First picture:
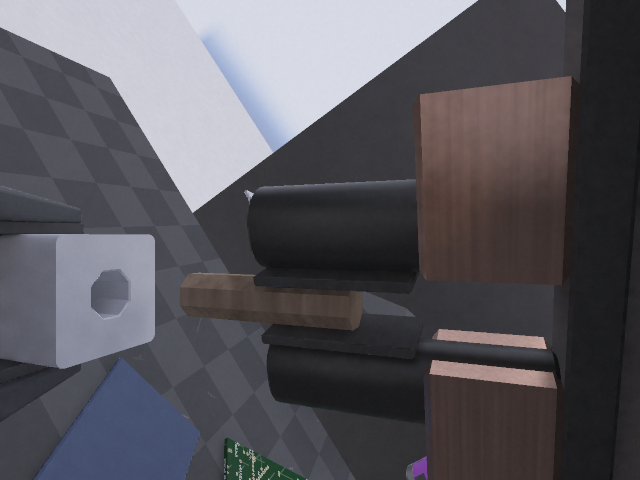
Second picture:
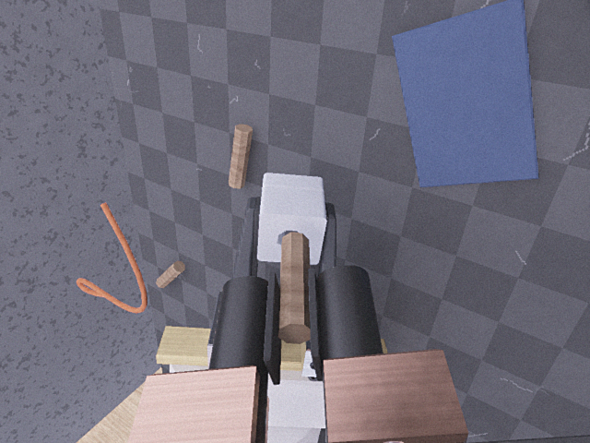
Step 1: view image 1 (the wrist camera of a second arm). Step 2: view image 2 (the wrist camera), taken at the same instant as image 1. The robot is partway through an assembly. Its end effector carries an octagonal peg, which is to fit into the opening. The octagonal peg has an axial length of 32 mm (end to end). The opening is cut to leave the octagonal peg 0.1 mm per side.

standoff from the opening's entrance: 10.7 mm
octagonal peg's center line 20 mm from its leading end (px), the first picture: (289, 299)
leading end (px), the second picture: (295, 242)
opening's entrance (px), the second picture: (290, 240)

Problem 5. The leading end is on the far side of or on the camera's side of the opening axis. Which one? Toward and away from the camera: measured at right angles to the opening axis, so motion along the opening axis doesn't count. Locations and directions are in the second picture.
camera's side

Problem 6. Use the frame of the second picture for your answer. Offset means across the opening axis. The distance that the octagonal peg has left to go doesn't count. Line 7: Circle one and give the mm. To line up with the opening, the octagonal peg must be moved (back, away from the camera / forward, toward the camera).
Back, away from the camera, 9.0 mm
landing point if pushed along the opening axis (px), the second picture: (295, 219)
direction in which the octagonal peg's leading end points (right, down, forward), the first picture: [-0.93, 0.00, 0.37]
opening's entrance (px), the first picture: (111, 294)
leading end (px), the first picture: (193, 294)
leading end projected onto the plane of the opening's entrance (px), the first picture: (149, 291)
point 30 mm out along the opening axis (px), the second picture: (289, 314)
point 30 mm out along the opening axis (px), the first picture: (260, 303)

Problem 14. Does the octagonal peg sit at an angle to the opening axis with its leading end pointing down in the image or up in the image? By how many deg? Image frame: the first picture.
0°
